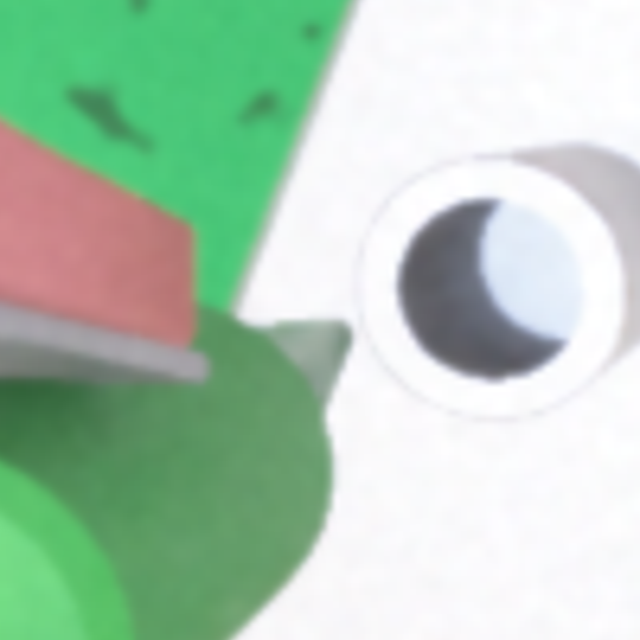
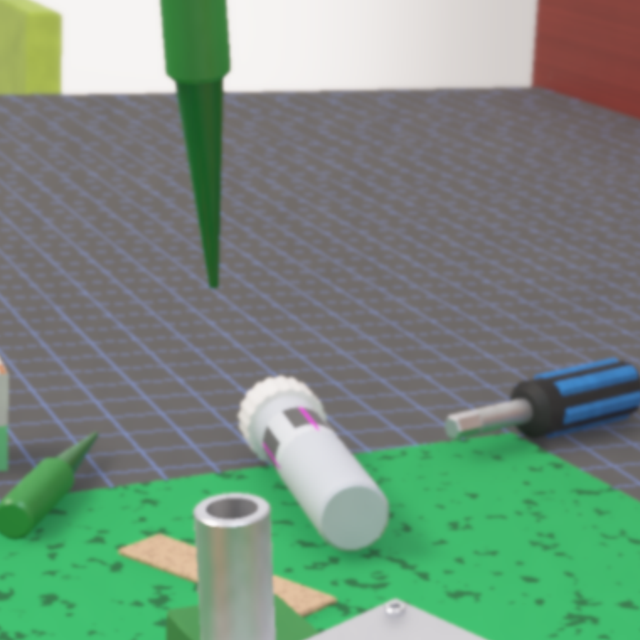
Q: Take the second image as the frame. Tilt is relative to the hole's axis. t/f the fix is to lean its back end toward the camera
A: false
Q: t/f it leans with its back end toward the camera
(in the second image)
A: true
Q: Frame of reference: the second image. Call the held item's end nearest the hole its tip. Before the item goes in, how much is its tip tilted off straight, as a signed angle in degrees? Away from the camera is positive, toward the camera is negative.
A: +3°
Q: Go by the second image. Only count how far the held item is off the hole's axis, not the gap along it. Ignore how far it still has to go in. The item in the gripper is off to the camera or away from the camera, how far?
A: Away from the camera, 1.0 mm.
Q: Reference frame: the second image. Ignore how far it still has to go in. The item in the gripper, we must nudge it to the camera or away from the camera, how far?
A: To the camera, 1.0 mm.
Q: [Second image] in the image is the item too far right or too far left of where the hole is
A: too far left
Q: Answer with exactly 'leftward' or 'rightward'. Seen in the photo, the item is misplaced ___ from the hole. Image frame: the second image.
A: leftward
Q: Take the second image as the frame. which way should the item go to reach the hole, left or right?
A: right
